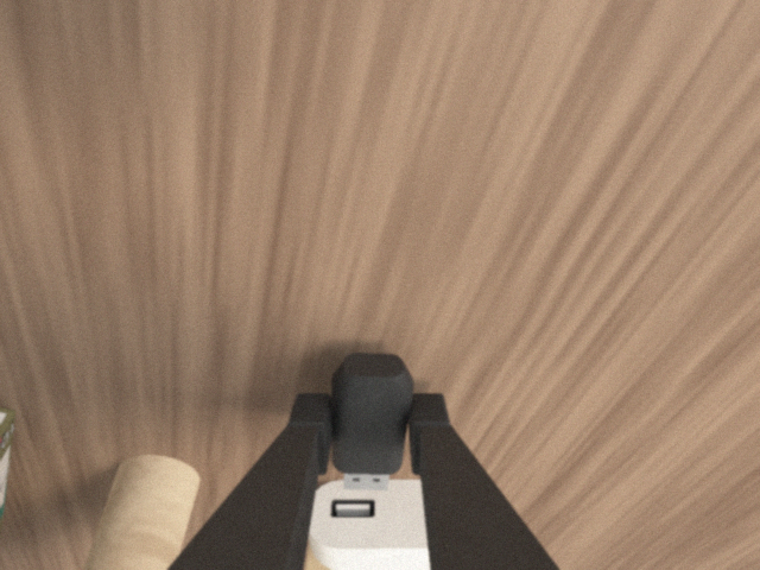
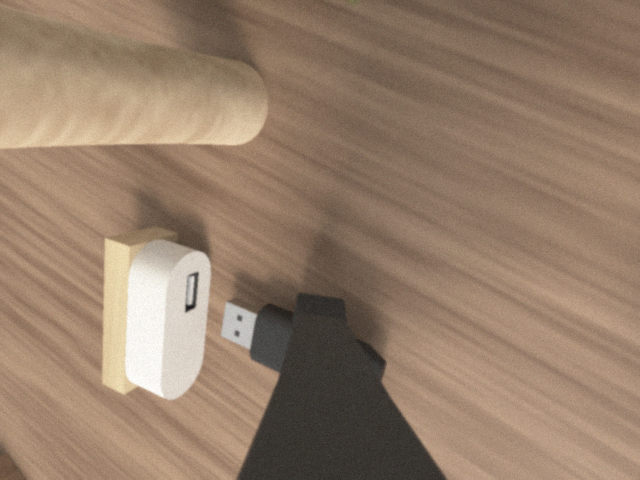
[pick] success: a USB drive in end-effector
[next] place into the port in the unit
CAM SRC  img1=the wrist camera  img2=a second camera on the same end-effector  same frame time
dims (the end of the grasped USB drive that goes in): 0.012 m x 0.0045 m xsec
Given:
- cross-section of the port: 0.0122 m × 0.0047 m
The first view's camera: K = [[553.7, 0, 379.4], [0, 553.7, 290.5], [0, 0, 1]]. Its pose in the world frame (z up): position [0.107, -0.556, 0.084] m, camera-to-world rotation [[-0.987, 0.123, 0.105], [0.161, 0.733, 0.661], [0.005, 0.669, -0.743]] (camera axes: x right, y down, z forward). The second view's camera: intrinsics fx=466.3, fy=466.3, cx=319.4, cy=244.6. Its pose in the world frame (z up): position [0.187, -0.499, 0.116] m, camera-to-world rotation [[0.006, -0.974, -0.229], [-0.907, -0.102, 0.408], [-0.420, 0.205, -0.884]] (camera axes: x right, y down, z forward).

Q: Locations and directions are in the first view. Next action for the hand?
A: Tilt the USB drive's tail end 3° left, pivoting on its tip. Move the USB drive 4.0 mm left. Then push it straight in.
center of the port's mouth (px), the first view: (352, 508)
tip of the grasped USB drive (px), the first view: (365, 482)
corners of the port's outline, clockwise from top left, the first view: (332, 500), (373, 500), (373, 516), (331, 516)
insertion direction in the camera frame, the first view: [0.00, 0.74, 0.67]
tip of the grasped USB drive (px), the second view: (227, 316)
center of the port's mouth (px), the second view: (191, 292)
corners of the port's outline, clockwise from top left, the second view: (188, 276), (198, 272), (195, 307), (185, 312)
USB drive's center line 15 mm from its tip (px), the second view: (268, 334)
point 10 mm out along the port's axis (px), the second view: (217, 301)
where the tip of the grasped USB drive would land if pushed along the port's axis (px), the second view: (192, 303)
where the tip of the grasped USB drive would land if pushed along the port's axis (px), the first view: (366, 506)
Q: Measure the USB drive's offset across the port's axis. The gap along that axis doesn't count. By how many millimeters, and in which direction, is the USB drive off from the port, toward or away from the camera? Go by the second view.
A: 2.5 mm away from the camera
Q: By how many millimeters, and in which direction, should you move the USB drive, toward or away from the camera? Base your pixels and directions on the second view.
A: 2.5 mm toward the camera
